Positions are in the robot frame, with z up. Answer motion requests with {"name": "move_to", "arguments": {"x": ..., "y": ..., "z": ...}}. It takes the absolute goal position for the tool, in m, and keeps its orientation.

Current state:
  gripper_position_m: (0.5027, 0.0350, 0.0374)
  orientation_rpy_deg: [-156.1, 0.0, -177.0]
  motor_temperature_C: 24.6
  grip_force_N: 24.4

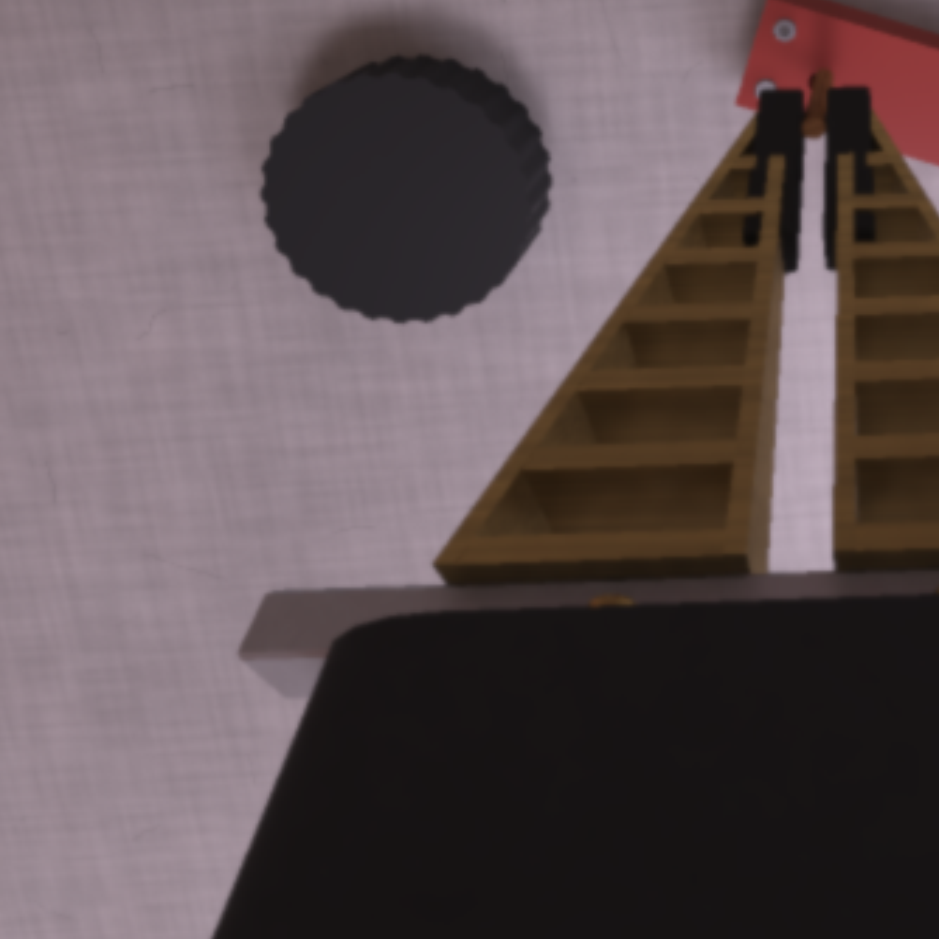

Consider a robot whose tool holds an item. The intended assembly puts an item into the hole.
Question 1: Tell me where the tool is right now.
(0.5027, 0.0350, 0.0374)
